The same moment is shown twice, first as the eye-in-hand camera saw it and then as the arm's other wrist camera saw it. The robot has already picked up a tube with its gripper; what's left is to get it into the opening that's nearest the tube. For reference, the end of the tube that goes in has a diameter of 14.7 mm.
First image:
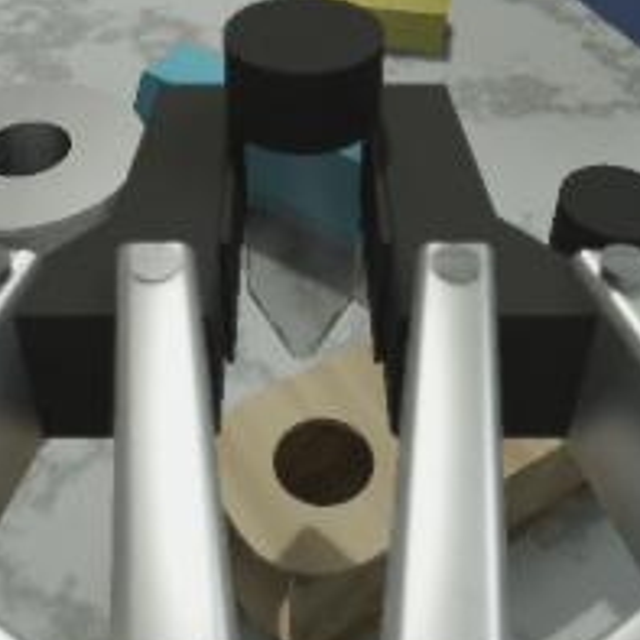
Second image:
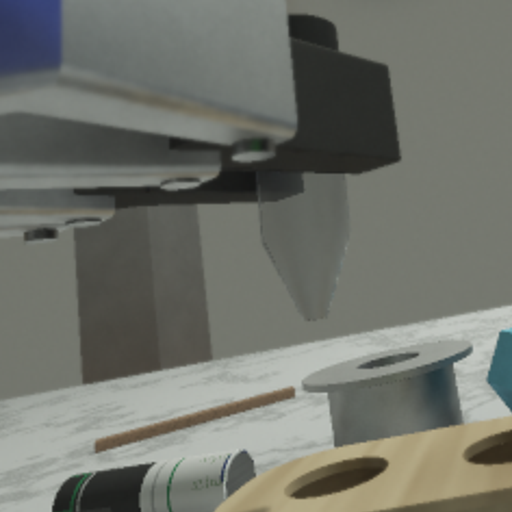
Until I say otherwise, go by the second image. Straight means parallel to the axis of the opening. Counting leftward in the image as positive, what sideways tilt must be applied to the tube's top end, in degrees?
2°
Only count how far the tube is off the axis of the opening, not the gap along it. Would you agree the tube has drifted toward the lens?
No
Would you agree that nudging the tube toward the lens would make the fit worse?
No
